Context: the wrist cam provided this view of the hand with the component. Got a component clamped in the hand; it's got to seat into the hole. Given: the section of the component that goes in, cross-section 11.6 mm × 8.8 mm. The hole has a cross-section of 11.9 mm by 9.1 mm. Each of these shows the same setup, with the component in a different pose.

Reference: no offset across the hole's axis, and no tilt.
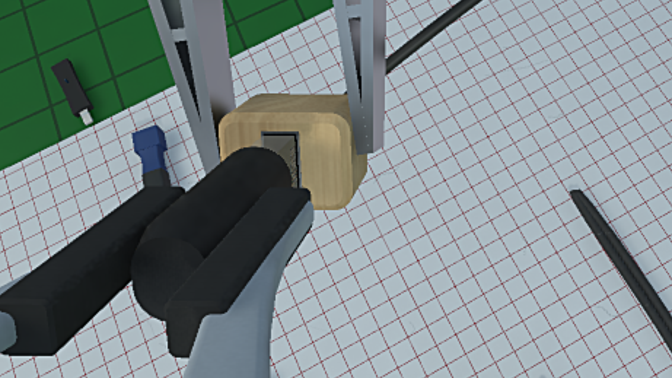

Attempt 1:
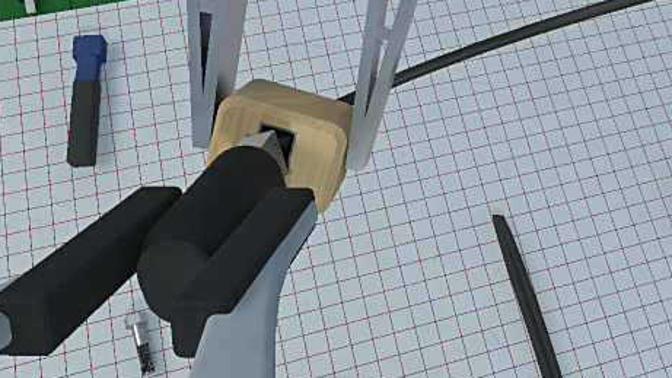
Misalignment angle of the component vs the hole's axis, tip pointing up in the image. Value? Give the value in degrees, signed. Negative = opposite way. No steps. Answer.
1
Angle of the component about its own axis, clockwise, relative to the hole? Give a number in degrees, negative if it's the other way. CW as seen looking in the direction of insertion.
-31
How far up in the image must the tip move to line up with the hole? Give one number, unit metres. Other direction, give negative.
0.0000
